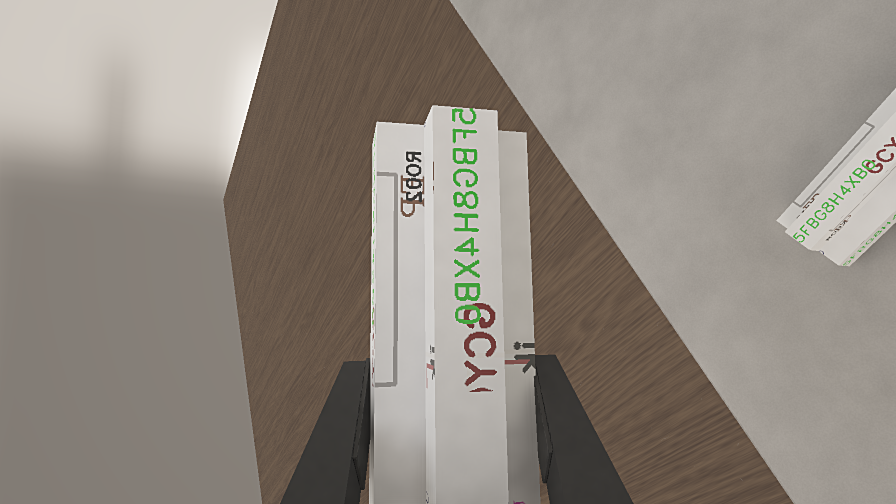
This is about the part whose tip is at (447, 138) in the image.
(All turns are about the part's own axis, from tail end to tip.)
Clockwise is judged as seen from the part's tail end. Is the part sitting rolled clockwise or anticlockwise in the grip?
clockwise
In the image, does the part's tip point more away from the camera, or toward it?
away
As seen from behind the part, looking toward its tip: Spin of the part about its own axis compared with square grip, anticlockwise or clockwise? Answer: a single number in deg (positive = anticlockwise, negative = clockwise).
-12
